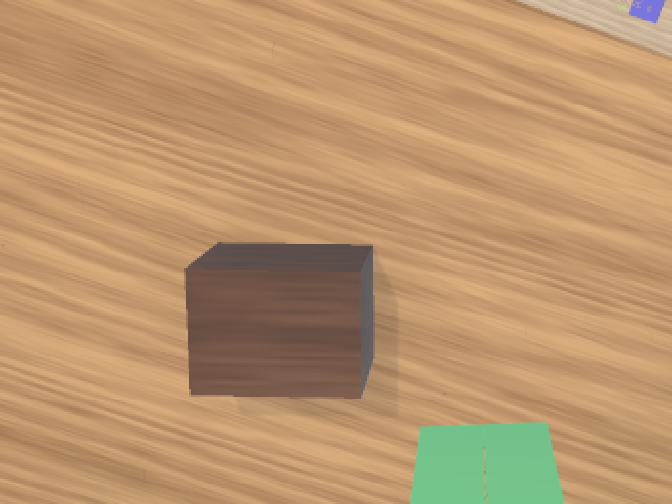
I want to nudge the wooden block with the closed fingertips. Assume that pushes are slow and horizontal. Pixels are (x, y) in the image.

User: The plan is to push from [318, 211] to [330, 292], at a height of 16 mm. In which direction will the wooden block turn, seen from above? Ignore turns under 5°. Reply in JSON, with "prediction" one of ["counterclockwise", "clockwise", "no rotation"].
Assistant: {"prediction": "clockwise"}
